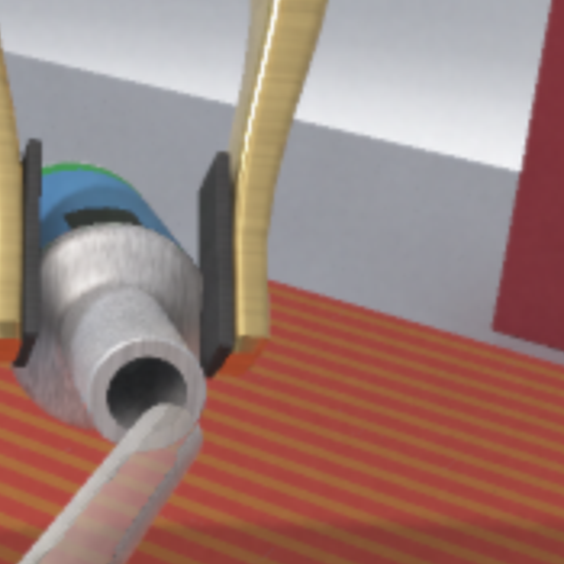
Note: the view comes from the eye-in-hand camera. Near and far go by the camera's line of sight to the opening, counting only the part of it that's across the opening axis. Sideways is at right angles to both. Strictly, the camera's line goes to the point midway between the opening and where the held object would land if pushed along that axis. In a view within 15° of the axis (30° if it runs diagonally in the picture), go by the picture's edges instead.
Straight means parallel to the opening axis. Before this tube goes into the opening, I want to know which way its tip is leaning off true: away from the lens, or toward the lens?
Away from the lens
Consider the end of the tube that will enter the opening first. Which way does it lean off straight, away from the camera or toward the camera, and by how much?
Away from the camera, 13°
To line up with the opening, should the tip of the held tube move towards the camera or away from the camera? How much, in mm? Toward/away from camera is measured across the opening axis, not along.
Towards, 2.1 mm
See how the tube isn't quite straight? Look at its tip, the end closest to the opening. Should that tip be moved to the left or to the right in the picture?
Left
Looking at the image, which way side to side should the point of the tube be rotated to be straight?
Left
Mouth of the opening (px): [146, 395]
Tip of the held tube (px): [168, 437]
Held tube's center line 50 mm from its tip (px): [90, 541]
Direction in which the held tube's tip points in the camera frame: [0.30, -0.24, 0.92]
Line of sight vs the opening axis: 20°
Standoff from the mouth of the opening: 13.6 mm
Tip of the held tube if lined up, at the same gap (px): [162, 424]
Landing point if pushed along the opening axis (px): [152, 408]
